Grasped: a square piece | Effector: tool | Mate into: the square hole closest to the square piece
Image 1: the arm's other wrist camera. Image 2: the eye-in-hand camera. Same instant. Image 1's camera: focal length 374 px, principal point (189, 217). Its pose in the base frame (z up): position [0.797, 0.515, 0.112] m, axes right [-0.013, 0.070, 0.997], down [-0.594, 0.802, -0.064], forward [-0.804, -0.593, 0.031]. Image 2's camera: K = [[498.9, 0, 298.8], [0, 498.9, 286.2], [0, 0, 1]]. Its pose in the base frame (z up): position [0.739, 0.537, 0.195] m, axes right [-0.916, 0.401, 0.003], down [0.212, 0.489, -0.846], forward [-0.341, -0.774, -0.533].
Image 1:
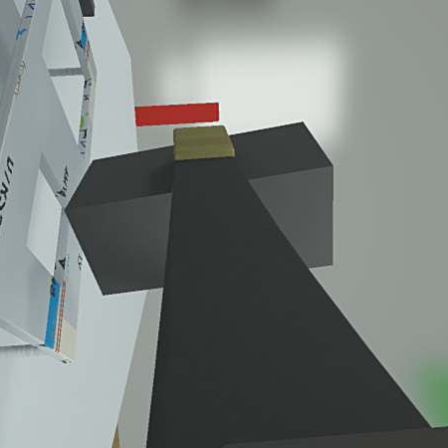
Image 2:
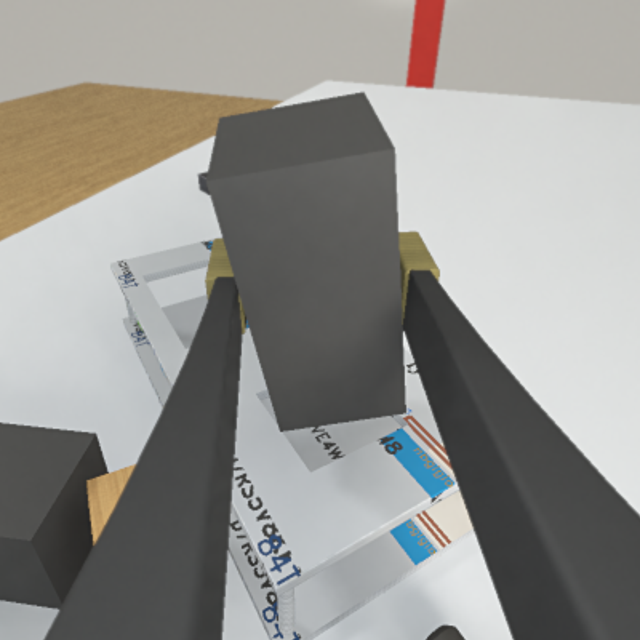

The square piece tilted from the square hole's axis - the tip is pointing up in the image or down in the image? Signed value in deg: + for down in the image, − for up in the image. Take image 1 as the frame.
5
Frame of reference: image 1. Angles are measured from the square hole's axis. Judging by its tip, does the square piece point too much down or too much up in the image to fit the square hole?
down
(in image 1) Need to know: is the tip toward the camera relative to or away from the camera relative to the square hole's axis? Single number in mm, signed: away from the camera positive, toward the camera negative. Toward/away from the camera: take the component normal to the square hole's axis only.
-1.3
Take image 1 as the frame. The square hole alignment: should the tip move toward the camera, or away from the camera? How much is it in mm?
Away, 1.3 mm
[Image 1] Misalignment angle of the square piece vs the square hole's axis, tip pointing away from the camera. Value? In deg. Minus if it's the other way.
9
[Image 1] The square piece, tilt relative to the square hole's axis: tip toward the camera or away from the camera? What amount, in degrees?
Away, 9°
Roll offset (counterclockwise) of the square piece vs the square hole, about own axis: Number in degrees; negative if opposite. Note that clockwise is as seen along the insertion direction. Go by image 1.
-27
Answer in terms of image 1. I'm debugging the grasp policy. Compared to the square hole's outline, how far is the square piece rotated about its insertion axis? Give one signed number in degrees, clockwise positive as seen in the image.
27°
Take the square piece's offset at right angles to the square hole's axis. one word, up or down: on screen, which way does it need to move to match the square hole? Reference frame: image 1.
up
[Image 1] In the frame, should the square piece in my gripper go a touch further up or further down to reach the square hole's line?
up
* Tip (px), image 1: (97, 225)
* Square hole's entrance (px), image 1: (52, 222)
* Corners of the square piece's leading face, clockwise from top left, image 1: (92, 159), (121, 235), (102, 295), (63, 210)
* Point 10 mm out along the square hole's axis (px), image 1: (78, 220)
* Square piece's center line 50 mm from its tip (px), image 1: (223, 205)
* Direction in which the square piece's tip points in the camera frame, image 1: [-0.98, 0.15, 0.13]
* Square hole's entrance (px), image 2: (329, 408)
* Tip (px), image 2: (335, 375)
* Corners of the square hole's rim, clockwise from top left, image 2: (255, 393), (344, 358), (409, 424), (310, 472)
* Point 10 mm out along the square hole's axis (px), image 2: (330, 387)
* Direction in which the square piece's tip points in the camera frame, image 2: [0.16, 0.78, 0.60]
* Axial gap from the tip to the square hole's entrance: 17.9 mm
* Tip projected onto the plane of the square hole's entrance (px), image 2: (333, 413)
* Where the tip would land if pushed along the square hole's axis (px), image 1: (51, 228)
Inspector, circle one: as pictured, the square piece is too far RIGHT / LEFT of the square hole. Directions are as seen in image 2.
Right
